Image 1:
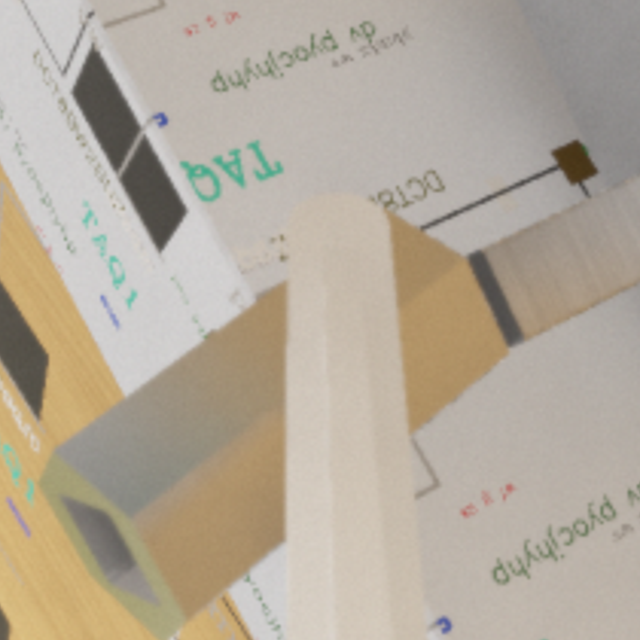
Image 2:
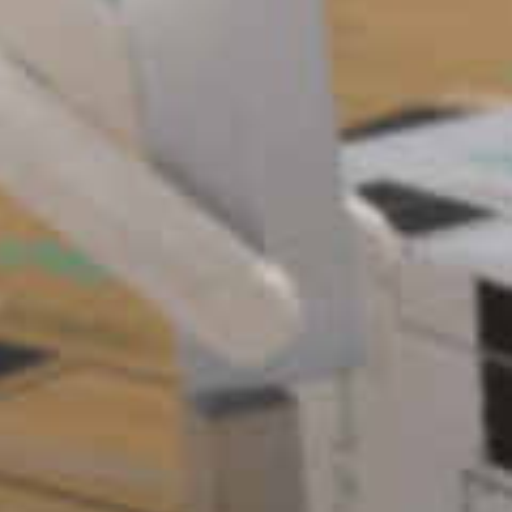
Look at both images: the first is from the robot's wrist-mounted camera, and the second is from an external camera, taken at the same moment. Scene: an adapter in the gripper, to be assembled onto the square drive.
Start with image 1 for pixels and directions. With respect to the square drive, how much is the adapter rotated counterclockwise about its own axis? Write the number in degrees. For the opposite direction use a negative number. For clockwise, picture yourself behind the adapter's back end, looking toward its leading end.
-17.8
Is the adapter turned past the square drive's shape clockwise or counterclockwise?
clockwise
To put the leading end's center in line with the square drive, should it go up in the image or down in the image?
Down
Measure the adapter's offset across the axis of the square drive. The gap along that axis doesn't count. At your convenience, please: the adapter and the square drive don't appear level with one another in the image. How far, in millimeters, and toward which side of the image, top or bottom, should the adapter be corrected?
Toward the bottom, 2.6 mm
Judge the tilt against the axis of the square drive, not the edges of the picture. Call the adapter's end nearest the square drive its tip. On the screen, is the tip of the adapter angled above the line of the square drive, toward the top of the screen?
Yes
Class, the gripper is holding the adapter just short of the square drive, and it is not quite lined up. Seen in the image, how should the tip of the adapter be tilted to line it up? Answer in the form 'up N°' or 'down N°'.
down 10.7°
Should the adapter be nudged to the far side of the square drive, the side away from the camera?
No
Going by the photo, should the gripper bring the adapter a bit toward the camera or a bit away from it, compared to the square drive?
A bit toward the camera, 2.9 mm.
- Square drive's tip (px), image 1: [478, 305]
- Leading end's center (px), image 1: [430, 298]
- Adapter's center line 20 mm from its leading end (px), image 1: [276, 418]
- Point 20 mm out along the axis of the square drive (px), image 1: [306, 389]
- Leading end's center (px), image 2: [273, 371]
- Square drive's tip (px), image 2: [236, 397]
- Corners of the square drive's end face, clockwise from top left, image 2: [172, 394], [261, 374], [301, 400], [210, 421]
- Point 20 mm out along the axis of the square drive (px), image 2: [219, 198]
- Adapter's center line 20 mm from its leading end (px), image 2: [243, 167]
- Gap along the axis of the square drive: 2.7 mm
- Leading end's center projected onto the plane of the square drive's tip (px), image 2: [275, 398]
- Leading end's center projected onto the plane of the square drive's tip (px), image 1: [452, 287]
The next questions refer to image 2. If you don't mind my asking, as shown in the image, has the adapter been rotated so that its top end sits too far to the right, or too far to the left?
Its top end sits 3.4° too far to the left.
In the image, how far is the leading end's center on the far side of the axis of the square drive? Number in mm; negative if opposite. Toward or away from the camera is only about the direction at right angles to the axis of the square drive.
-1.2
